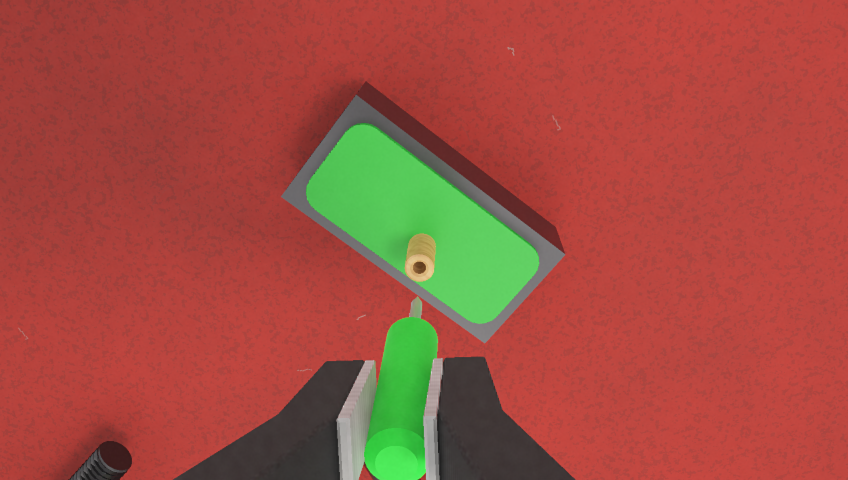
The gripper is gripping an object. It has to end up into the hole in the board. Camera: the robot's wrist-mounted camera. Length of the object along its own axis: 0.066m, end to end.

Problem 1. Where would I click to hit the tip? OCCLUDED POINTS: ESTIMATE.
[417, 297]

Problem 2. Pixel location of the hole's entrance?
[419, 268]

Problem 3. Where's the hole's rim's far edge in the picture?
[418, 274]

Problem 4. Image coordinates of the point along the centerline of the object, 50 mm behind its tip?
[403, 410]

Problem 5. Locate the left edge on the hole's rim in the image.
[412, 267]

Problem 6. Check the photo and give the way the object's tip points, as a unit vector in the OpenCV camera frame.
[0.04, -0.34, 0.94]

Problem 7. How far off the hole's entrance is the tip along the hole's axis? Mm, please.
6 mm

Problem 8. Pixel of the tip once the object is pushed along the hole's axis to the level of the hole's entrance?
[418, 287]

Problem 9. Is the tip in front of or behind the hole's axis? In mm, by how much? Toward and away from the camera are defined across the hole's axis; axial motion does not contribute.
behind, 5 mm

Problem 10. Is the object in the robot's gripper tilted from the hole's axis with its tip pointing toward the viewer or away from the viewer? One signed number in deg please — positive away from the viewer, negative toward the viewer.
0.2
